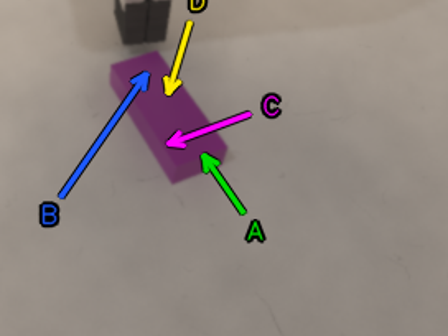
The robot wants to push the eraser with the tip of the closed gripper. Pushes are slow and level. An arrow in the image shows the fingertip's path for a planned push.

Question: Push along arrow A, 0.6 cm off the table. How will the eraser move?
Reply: It slides along with almost no turn.
